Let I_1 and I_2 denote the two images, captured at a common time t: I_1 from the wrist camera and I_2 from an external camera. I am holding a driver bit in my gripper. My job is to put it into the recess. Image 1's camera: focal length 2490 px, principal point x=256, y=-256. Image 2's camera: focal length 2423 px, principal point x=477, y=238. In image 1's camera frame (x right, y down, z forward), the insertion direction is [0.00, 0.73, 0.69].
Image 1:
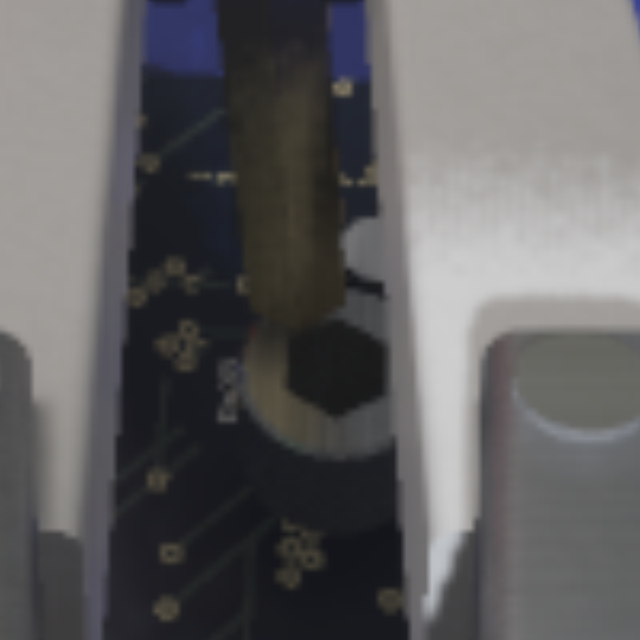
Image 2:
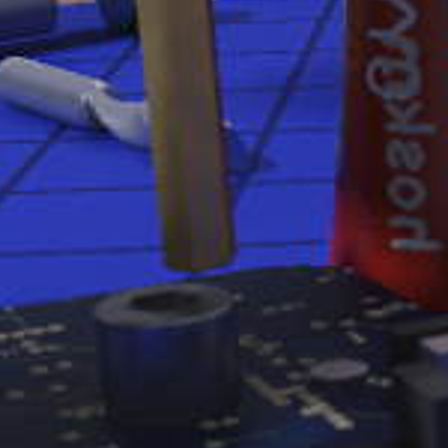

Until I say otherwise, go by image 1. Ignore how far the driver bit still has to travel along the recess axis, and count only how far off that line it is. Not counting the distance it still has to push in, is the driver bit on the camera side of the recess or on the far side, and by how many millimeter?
On the far side, 5 mm.
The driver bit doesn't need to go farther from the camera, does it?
No, it doesn't.
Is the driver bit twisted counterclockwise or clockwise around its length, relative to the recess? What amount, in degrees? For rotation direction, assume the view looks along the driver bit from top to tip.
3 degrees counterclockwise
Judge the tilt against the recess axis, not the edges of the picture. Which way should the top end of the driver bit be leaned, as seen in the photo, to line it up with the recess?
Right
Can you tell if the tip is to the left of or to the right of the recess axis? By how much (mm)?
3 mm left
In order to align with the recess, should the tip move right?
yes
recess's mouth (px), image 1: x=337, y=367
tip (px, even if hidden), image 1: x=297, y=287
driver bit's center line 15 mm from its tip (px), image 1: x=285, y=144
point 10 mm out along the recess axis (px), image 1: x=340, y=276
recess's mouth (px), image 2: x=164, y=301
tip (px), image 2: x=201, y=265
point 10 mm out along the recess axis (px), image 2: x=155, y=193
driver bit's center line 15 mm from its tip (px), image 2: x=185, y=102
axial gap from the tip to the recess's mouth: 2 mm
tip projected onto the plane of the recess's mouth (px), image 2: x=202, y=286
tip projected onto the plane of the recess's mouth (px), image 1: x=297, y=305
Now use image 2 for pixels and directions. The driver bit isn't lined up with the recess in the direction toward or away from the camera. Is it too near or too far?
Too far
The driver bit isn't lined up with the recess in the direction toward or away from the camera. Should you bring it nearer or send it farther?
Nearer
